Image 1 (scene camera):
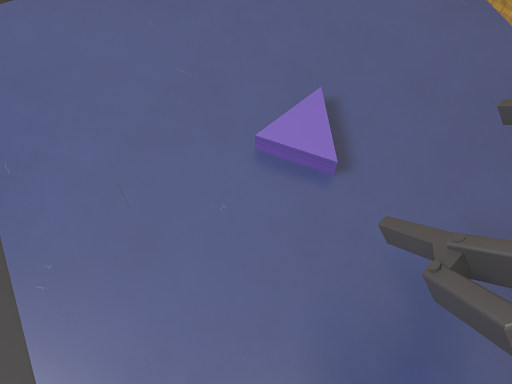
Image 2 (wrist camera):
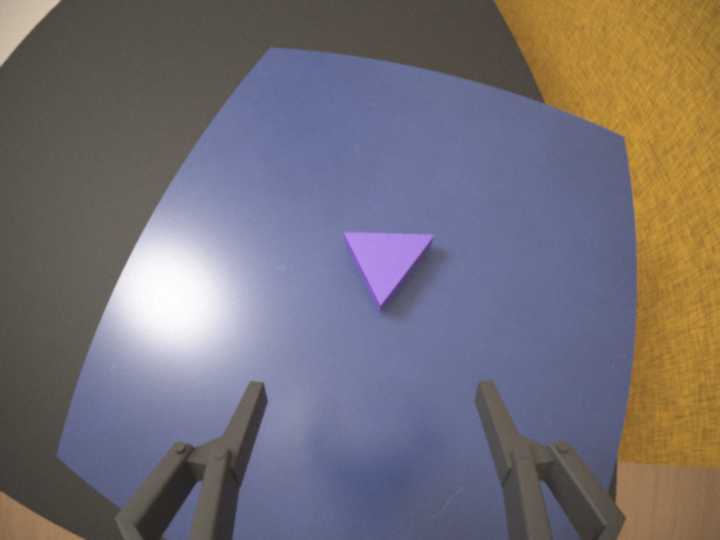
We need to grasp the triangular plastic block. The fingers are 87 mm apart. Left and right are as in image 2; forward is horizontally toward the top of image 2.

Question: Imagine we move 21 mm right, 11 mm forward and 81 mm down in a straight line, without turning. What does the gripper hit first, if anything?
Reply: Nothing
